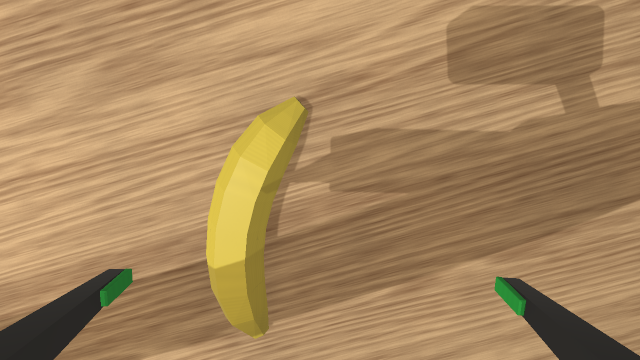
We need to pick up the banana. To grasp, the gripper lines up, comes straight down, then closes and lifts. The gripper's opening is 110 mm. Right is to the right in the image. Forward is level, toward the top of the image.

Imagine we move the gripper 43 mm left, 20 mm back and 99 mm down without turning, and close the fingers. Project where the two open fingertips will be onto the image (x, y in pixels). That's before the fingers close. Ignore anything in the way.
(141, 229) and (337, 234)

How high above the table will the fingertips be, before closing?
9 mm

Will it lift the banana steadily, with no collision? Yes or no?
Yes

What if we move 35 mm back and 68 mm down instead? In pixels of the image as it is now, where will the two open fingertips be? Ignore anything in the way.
(205, 279) and (427, 284)

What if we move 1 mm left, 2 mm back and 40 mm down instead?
(176, 237) and (447, 243)

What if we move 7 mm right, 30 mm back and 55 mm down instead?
(212, 282) and (451, 288)
